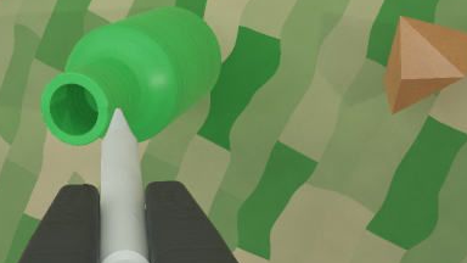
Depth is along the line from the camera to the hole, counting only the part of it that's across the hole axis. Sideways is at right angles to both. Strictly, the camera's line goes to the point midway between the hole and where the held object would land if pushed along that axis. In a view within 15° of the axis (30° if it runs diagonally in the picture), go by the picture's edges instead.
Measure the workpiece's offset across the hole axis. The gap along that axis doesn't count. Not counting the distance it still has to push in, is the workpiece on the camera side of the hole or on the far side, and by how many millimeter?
On the camera side, 11.8 mm.
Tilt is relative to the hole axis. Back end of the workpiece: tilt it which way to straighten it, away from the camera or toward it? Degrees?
Away from the camera, 16°
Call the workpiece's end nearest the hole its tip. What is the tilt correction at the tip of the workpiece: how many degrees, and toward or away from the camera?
16° toward the camera
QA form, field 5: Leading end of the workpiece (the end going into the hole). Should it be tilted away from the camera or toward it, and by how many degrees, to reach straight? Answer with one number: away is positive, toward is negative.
-16°
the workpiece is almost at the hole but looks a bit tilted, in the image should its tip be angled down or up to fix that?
its tip should be angled down.
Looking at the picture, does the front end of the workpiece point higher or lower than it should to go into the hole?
higher
